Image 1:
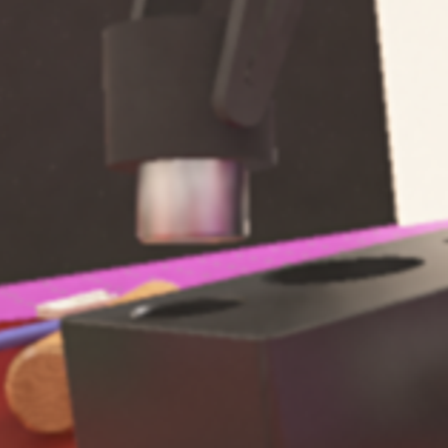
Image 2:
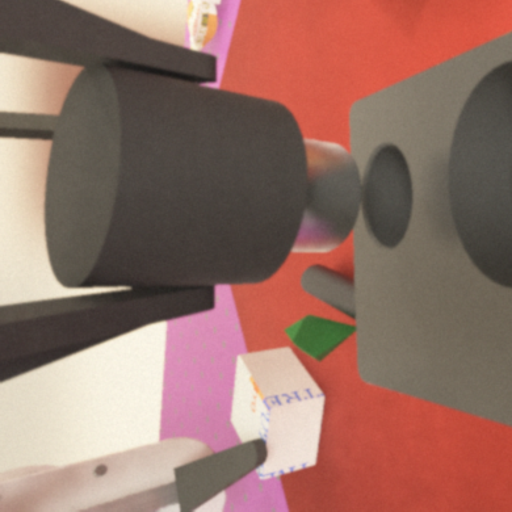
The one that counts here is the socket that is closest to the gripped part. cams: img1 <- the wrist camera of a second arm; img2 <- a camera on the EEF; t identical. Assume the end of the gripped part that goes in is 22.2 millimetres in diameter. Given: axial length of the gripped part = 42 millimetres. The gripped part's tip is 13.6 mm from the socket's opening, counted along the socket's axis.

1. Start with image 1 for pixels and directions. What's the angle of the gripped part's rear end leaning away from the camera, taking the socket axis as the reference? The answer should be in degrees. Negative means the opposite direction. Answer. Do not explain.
9
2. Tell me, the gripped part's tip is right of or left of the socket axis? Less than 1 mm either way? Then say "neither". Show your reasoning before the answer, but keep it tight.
Tip at (193, 239), socket at (189, 306)
Gap along the axis ≈ 13.6 mm
Pushed straight in, it lands at (201, 304)
Its miss has a component of 12.1 px right
Scale that way ≈ 4.89 px/mm
Offset = 12.1 / 4.89 = 2.5 mm
Answer: Right
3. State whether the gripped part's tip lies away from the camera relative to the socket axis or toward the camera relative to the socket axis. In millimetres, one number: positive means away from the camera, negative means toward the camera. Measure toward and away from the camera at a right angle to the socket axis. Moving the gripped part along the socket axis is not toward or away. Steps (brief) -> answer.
Image 1: tip at (193, 239), socket at (189, 306)
Image 2: tip at (330, 197), socket at (385, 196)
Let g be the gap along the axis, d the offset away from image 1's camera, and s the offset to the right in image 1
s ≈ 2.5 mm
In image 1 it looks 13.6 mm out along the axis: 0.99 g + 0.15 d = 13.6
In image 2 it looks 0.3 mm across the axis (down is positive): -0.84 d + 0.54 s = 0.3
Solving: g = 13.5 mm, d = 1.2 mm
Answer: 1.2
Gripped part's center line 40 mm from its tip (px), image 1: (188, 46)
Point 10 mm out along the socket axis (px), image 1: (183, 259)
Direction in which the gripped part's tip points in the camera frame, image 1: [0.03, 1.00, -0.02]
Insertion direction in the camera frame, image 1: [0.10, 0.98, 0.15]
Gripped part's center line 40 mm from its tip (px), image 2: (97, 176)
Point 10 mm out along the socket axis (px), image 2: (341, 196)
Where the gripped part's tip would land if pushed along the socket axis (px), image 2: (391, 197)
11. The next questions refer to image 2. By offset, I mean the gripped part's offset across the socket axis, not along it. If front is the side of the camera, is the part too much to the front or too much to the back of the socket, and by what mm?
Too much to the front, 2.7 mm.
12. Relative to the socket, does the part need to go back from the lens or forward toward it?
Back from the lens, 2.7 mm.
